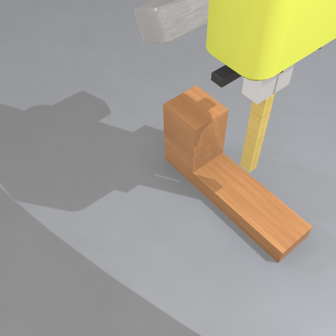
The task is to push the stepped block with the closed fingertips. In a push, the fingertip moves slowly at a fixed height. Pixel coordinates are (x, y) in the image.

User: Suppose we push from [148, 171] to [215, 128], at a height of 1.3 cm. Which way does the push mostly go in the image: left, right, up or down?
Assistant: right

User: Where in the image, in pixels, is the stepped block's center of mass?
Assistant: [215, 162]

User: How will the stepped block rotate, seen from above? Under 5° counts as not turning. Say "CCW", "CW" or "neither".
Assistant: CW
